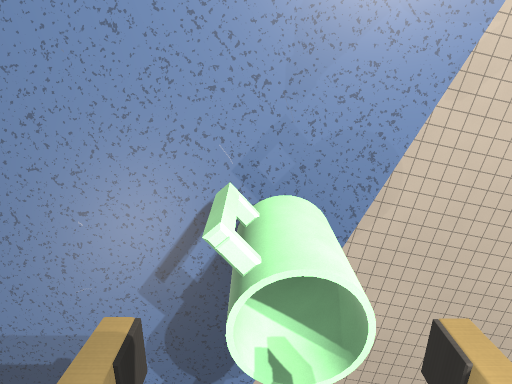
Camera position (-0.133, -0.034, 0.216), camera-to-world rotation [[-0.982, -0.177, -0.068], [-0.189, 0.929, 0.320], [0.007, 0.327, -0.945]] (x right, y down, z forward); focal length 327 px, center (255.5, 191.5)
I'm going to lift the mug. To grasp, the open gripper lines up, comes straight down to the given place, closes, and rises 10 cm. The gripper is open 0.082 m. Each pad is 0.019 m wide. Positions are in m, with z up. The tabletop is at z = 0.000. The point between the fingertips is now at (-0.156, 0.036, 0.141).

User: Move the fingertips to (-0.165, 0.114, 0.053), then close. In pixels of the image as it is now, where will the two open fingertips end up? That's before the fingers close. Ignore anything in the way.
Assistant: (193, 335) and (324, 335)

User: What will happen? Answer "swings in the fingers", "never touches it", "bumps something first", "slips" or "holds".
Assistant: slips

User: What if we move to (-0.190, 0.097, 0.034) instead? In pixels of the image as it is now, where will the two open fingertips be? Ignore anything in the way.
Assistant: (238, 299) and (361, 300)

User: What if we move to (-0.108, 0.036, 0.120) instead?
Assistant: (20, 278) and (262, 279)
